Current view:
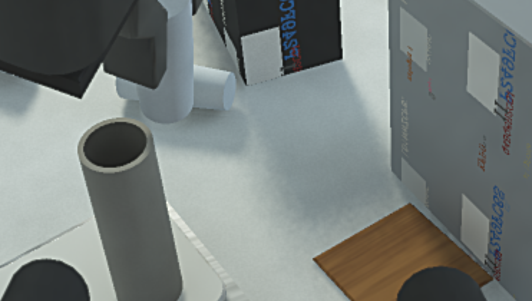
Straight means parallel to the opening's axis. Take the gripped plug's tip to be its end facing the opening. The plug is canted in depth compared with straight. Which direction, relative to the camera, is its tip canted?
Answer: Away from the camera
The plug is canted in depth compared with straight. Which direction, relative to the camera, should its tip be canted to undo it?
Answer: Toward the camera
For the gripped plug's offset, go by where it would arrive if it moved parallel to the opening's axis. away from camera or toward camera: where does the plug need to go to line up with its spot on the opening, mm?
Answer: toward camera, 8 mm
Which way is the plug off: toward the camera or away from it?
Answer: Away from the camera, 8 mm.
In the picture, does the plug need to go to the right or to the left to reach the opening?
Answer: It needs to go to the left.
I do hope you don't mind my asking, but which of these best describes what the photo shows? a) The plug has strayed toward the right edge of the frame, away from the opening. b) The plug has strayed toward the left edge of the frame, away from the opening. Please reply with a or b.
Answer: a
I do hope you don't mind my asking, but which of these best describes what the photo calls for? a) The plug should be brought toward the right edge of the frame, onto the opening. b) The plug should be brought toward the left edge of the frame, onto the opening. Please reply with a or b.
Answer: b
